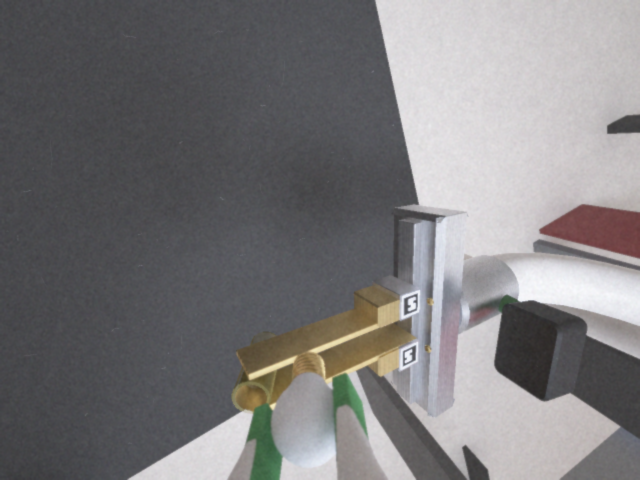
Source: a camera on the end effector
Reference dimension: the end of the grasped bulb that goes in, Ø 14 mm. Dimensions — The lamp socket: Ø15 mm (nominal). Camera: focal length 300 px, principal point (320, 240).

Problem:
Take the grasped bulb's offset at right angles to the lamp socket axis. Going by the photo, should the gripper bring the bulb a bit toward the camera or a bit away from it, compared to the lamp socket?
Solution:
A bit away from the camera, 25.6 mm.
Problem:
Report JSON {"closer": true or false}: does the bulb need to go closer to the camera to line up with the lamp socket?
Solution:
{"closer": false}
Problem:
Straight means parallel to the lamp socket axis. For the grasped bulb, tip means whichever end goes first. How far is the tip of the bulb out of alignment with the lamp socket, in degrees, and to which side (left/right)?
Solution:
2.1 degrees, left
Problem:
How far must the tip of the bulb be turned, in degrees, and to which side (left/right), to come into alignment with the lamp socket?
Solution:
2.1 degrees, right
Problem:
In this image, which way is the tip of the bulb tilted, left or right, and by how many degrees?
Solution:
Left, 2.1 degrees
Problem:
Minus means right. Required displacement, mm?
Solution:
23.0 mm
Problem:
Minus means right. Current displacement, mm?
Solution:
-23.0 mm
